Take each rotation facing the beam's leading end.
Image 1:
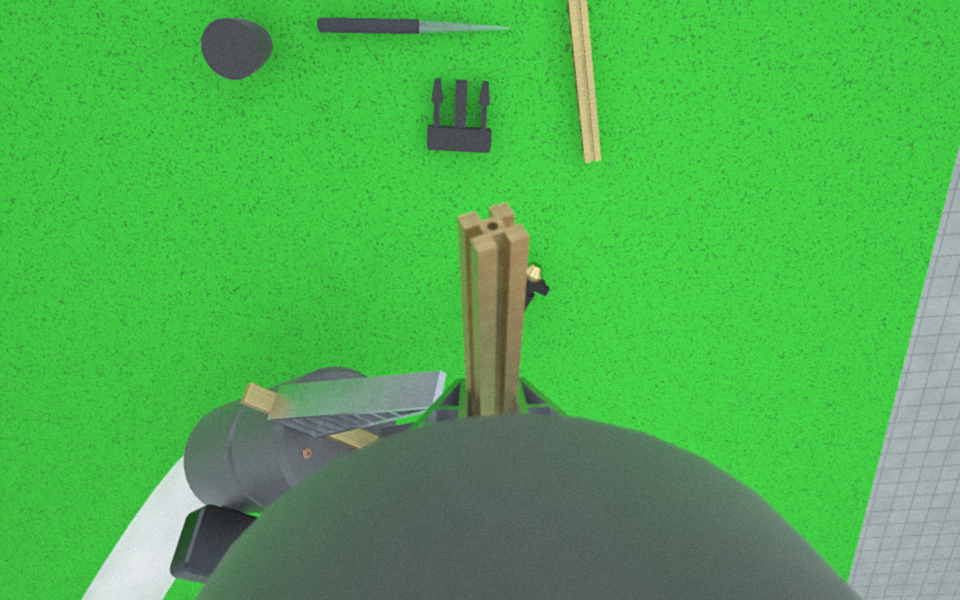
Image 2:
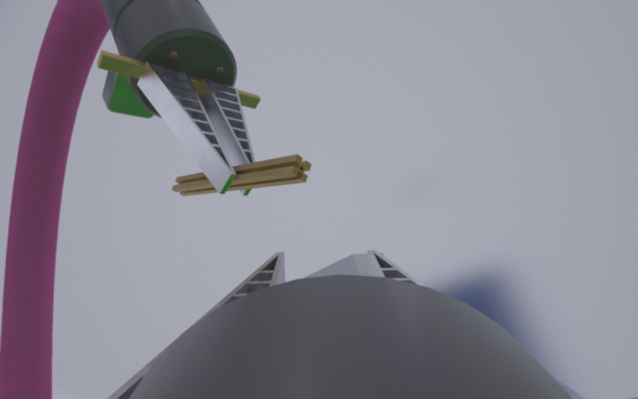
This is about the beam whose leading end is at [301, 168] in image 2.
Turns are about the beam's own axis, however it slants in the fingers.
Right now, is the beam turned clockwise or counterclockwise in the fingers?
clockwise
